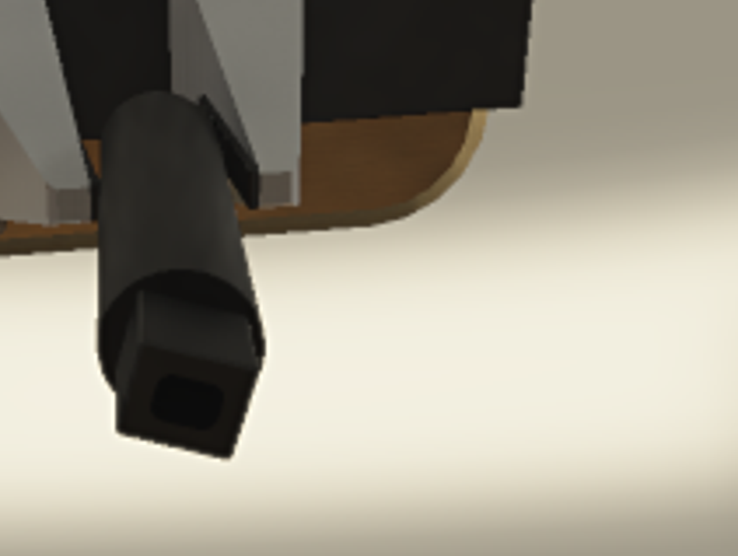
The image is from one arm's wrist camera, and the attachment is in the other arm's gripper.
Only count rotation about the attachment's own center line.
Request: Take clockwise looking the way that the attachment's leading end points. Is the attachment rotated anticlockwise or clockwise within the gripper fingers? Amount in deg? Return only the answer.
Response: 17 degrees anticlockwise
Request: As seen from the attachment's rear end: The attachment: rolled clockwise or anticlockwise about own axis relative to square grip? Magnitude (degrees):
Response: 17 degrees anticlockwise
